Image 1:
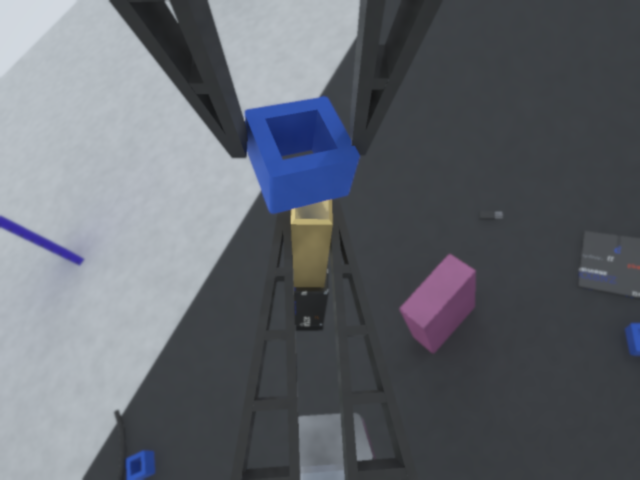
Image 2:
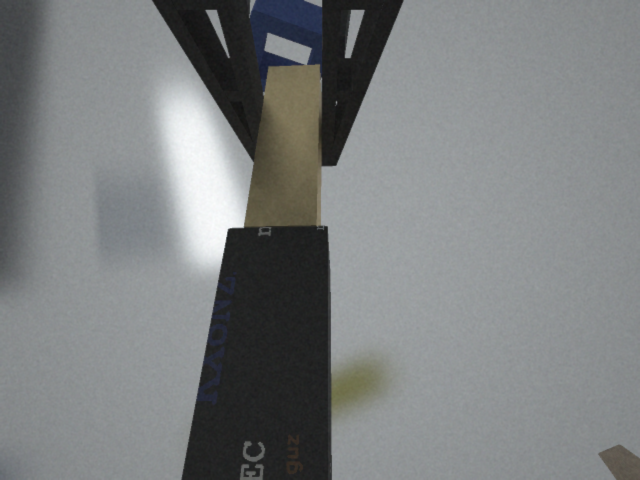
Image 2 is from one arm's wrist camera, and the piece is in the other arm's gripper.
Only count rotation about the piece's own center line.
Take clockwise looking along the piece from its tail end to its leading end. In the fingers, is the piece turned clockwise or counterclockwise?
Counterclockwise
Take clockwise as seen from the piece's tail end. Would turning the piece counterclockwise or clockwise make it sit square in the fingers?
Clockwise
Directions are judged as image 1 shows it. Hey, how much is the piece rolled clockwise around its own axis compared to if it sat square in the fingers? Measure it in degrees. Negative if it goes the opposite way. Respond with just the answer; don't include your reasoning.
-20
